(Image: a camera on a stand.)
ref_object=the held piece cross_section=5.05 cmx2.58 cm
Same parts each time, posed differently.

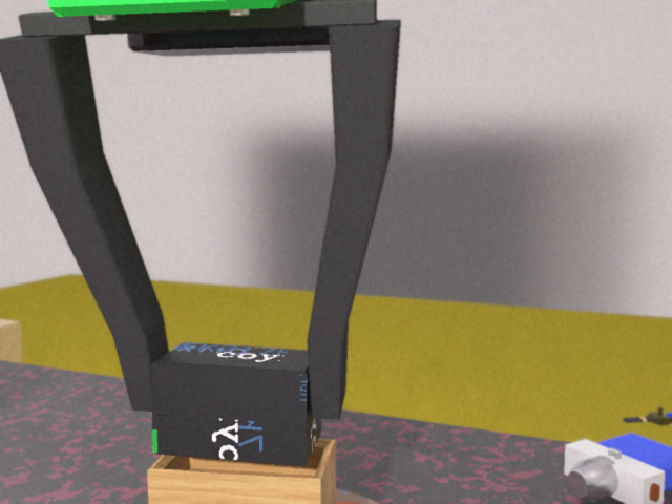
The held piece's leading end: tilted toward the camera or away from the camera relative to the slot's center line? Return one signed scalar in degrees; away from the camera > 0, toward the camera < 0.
0.4
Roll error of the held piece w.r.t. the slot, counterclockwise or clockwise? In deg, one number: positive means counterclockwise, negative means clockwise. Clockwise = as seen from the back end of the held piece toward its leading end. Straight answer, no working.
-1.3
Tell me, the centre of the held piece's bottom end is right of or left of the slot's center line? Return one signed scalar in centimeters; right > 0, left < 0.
-0.2
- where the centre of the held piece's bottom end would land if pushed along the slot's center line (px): [240, 461]
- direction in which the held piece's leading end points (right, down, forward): [-0.02, 0.99, 0.13]

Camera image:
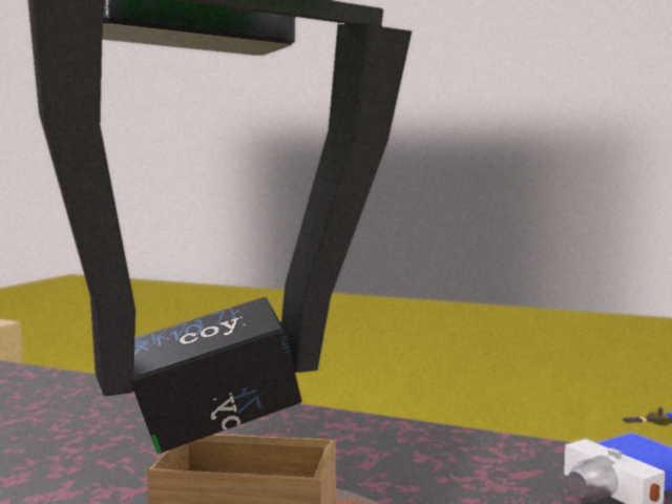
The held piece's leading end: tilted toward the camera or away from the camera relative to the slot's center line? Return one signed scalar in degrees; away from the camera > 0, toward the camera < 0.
17.4
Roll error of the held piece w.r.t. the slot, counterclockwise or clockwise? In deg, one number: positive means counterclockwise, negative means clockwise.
25.4
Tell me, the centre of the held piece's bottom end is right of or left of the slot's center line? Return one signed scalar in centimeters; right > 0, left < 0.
-0.7
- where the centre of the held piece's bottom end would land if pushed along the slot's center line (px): [226, 447]
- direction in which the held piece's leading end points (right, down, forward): [0.17, 0.88, 0.43]

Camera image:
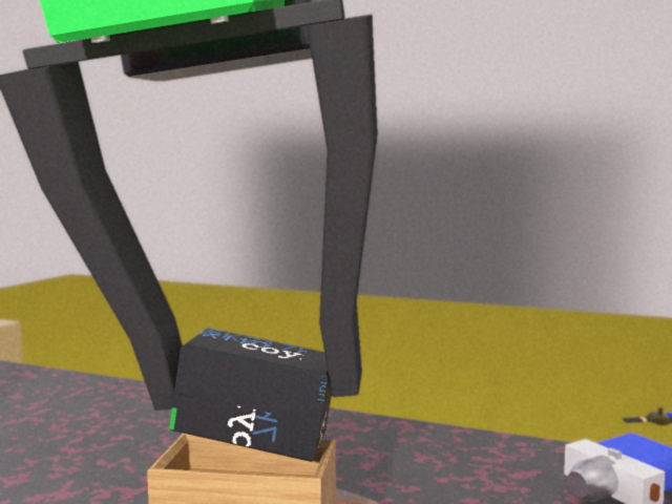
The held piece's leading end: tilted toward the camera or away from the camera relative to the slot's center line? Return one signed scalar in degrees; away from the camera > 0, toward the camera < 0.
2.5
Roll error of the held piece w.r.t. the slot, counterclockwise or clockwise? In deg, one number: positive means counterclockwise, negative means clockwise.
0.0
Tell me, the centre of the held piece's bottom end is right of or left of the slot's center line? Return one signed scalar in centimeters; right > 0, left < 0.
0.2
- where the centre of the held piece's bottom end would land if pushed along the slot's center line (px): [250, 445]
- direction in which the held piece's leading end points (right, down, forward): [-0.17, 0.98, 0.14]
